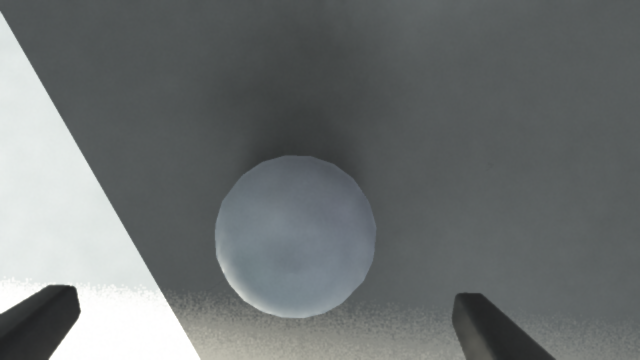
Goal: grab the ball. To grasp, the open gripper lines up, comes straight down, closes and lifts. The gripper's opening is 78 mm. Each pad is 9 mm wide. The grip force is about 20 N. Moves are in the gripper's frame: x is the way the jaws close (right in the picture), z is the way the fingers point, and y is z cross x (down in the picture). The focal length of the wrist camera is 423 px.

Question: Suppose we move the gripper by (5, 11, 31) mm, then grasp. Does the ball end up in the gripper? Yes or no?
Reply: No

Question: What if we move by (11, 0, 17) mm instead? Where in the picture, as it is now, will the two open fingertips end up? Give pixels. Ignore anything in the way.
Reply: (160, 258) and (476, 264)

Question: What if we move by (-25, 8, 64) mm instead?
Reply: (109, 206) and (327, 211)

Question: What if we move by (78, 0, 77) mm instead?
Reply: (394, 178) and (599, 182)

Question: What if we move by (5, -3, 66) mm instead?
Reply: (191, 176) and (413, 181)
